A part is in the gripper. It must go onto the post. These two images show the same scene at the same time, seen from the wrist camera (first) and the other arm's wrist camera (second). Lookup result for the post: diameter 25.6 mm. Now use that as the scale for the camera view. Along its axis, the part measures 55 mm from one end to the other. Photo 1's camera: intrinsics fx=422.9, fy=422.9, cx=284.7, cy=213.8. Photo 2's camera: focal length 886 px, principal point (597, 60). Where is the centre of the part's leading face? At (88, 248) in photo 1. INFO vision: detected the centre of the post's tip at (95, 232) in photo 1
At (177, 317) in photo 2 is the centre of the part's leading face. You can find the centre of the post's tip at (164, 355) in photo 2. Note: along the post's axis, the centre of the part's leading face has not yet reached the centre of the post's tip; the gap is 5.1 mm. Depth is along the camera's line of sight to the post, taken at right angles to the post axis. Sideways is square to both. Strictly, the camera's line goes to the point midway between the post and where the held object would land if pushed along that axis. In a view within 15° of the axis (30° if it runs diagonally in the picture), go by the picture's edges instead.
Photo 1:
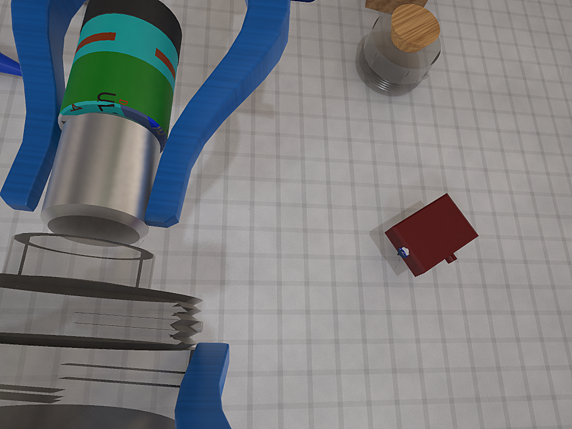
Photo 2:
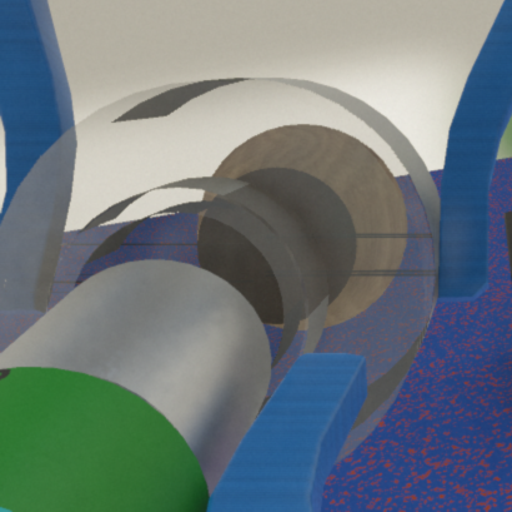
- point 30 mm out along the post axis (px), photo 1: (70, 356)
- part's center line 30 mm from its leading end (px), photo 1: (61, 379)
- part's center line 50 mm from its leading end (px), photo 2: (295, 233)
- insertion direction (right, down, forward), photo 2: [0.11, 0.16, -0.98]
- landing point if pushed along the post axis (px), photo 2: (161, 336)
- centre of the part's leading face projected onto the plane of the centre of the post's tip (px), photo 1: (91, 228)
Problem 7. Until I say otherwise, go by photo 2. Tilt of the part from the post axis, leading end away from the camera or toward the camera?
toward
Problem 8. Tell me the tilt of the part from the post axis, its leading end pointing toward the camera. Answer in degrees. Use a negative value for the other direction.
+4
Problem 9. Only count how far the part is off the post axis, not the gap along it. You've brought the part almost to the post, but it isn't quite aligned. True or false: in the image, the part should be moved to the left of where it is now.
False
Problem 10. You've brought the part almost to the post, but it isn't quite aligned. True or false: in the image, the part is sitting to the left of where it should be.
True
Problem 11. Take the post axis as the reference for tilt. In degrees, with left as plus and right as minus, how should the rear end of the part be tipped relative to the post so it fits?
+8°
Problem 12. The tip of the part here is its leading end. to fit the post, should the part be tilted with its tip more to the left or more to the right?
right
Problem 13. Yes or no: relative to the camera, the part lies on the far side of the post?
No
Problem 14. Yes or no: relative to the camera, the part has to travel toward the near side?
No
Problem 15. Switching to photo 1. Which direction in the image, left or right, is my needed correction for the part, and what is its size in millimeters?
Right, 1 mm
